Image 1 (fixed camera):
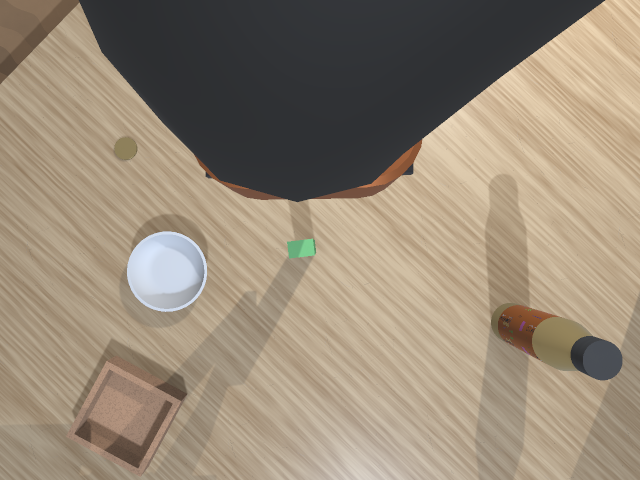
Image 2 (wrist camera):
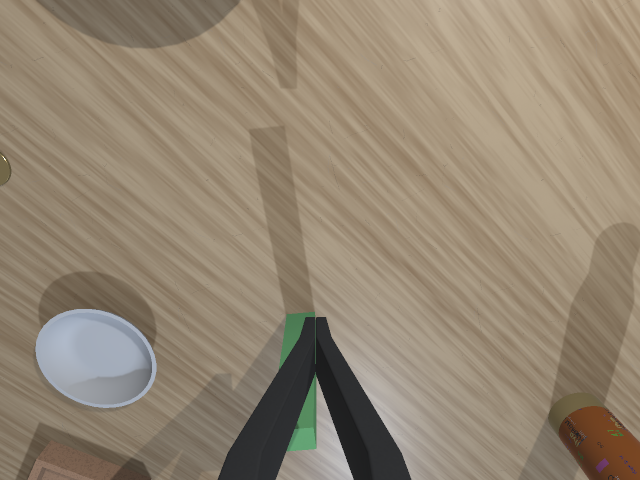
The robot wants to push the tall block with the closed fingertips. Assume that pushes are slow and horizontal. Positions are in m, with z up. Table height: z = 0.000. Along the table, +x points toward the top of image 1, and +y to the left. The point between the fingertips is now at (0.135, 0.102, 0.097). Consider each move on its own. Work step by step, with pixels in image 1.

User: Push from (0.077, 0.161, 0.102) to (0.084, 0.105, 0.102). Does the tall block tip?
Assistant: Center of mass: (303, 247)
Path: (241, 256) to (309, 247)
The push is 0.102 m up, and the edge of the base is 0.011 m past the center of mass.
Tipping takes table friction over about 0.1, and most tables have more.
Answer: Yes.

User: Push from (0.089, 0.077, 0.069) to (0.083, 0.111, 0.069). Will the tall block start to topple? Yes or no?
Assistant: Center of mass: (303, 247)
Path: (341, 242) to (303, 248)
The push is 0.069 m up, and the edge of the base is 0.011 m past the center of mass.
Tipping takes table friction over about 0.2, and most tables have more.
Answer: Yes
